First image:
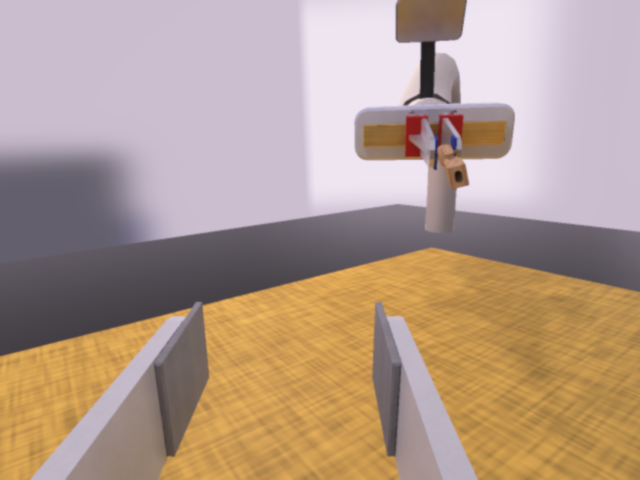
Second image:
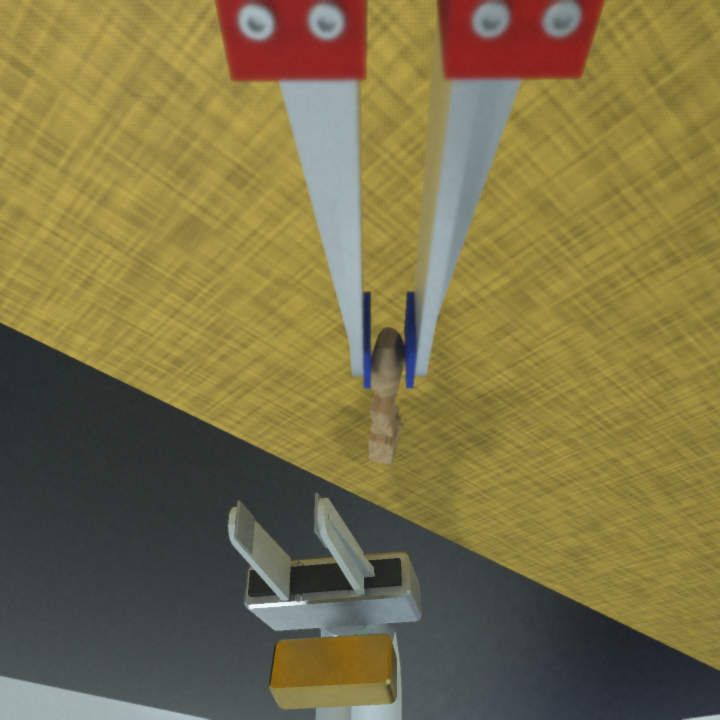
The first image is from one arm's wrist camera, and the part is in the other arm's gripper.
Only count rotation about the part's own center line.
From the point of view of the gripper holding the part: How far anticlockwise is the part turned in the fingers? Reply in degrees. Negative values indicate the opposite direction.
-15
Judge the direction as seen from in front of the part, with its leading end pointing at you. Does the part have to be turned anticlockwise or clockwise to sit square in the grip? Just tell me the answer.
Clockwise
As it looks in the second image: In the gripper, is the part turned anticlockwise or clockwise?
Clockwise
